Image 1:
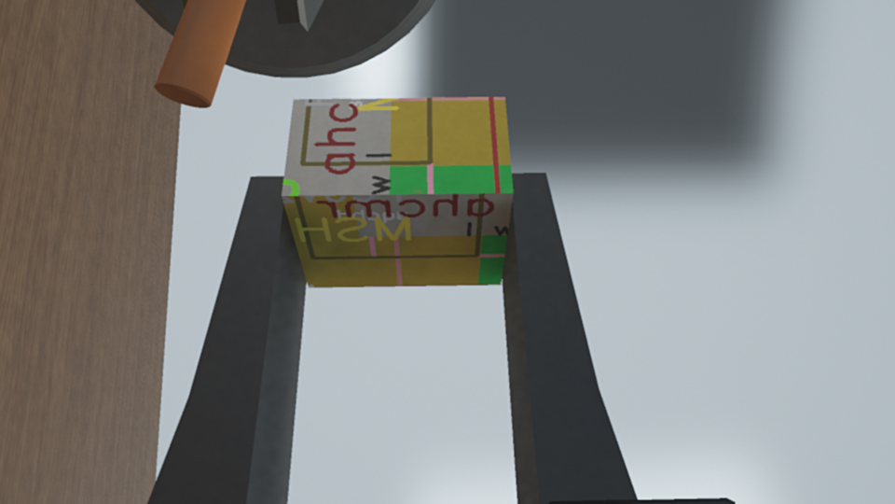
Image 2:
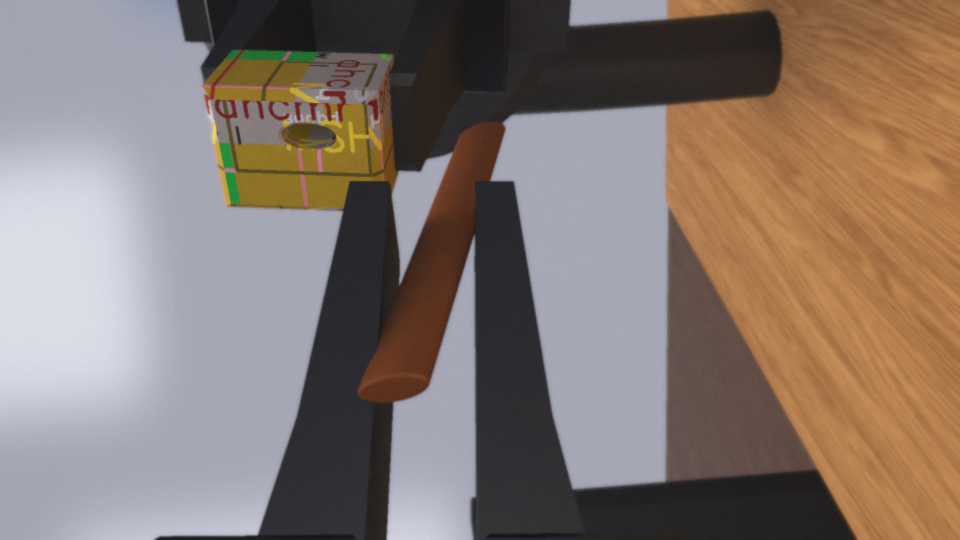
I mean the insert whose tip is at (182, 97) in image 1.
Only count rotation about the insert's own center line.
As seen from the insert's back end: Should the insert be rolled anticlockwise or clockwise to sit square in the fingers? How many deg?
clockwise, 24 degrees
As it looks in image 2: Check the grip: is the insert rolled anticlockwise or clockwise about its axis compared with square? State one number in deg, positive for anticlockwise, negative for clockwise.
24
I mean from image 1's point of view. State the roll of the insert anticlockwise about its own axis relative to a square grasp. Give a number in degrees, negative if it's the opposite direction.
-24
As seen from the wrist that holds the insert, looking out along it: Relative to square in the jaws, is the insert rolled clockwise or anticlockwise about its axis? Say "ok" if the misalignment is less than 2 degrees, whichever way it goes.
anticlockwise
